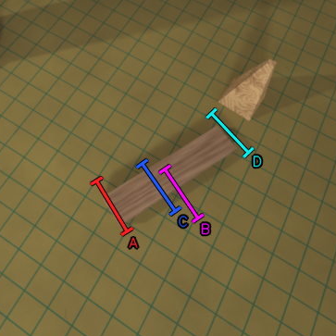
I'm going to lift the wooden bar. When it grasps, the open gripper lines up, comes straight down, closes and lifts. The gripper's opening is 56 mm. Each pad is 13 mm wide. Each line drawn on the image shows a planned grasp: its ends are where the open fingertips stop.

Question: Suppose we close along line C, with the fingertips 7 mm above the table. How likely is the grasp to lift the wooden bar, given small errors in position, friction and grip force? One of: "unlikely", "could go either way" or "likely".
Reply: likely
